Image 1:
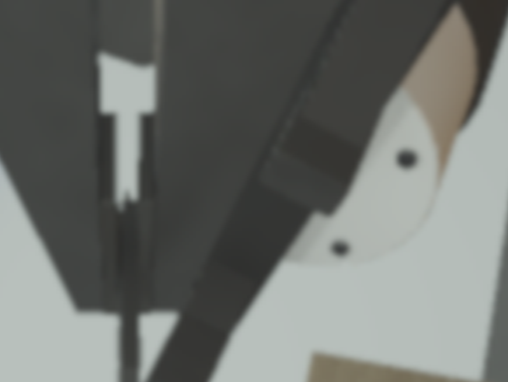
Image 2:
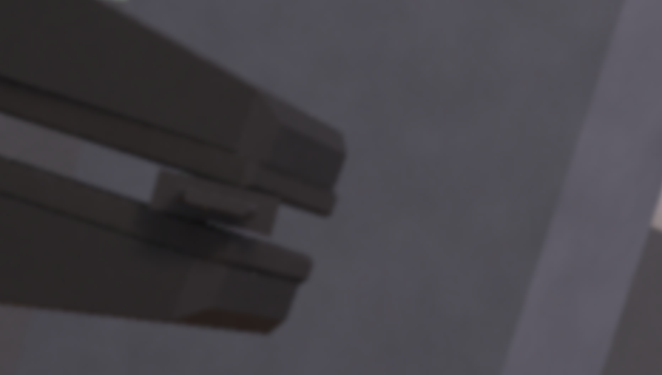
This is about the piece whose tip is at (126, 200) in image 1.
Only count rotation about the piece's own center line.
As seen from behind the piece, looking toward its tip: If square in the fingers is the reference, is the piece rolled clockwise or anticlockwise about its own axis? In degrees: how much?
clockwise, 4.3 degrees
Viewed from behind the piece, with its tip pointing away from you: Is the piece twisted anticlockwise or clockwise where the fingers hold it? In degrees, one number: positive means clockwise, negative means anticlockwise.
4.3
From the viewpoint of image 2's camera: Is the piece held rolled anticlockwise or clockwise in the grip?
anticlockwise
